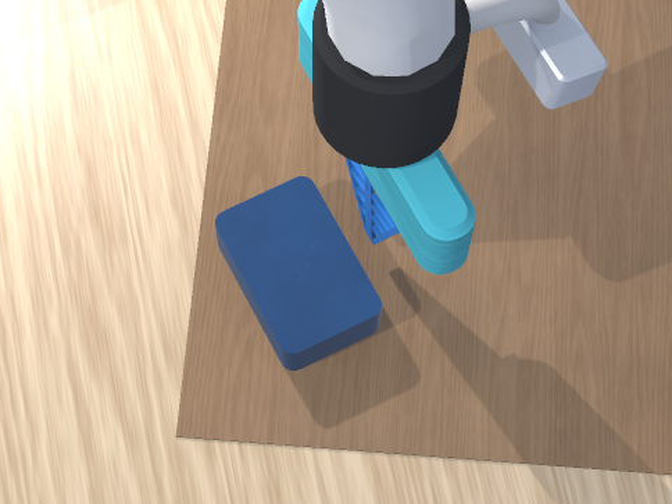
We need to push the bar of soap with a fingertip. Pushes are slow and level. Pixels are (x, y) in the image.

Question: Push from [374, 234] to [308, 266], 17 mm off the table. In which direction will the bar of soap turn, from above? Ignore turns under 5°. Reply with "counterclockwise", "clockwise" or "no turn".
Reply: no turn

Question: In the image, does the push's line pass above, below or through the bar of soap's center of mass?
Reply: Through it
